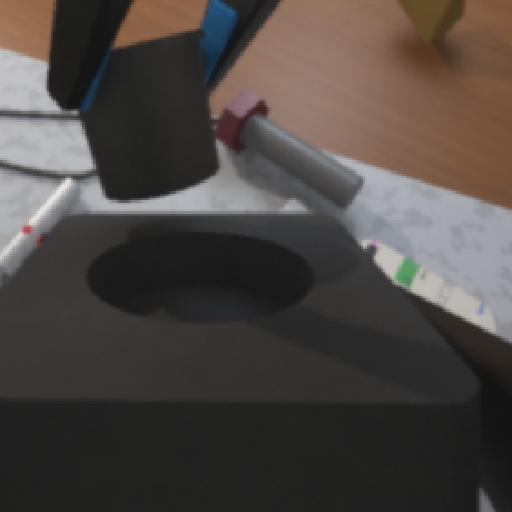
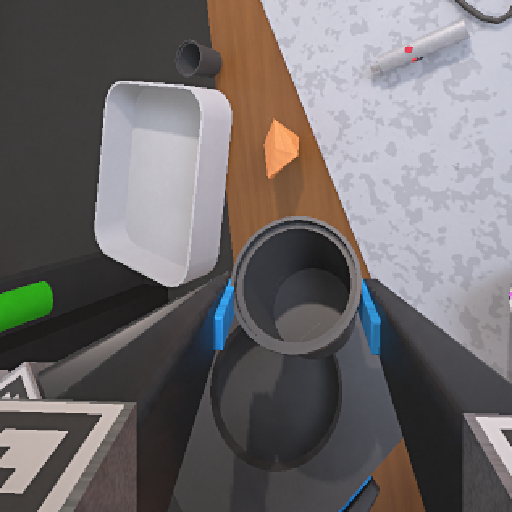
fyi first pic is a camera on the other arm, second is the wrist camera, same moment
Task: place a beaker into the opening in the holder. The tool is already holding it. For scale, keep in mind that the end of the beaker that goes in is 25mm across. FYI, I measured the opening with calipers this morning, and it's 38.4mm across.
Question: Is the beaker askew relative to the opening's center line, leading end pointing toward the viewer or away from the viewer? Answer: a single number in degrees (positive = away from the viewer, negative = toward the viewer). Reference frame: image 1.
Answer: +3

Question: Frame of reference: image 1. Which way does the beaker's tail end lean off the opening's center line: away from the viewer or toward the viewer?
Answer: toward

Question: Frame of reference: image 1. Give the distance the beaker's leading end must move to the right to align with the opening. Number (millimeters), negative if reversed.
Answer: +6.8

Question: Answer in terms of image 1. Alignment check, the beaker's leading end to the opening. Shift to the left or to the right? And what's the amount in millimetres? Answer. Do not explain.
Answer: right, 6.8 mm

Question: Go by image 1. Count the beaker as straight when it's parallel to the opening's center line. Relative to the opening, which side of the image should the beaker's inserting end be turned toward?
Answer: Left

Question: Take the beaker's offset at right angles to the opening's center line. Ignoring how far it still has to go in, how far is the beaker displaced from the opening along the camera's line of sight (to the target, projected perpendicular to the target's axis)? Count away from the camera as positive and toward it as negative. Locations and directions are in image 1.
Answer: +20.4 mm

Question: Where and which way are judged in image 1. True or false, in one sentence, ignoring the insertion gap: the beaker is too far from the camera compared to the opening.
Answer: True, it is too far from the camera.

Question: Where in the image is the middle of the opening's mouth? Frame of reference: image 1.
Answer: [199, 267]

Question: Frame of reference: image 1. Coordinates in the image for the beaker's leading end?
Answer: [162, 178]

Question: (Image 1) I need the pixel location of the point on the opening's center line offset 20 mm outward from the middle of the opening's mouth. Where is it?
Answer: [198, 151]

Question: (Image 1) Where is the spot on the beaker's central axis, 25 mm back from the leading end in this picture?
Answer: [134, 62]

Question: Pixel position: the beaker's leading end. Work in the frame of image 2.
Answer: [312, 309]

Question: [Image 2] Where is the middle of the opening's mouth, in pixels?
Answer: [276, 384]

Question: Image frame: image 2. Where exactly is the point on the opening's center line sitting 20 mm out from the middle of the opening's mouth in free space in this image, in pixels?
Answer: [272, 387]

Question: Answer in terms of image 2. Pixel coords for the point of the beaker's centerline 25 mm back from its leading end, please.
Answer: [296, 282]

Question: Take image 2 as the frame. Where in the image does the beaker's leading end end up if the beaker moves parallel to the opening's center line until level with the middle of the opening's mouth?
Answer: [311, 313]

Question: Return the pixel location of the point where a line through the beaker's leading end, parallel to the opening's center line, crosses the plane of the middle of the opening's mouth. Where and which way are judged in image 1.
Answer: [162, 230]
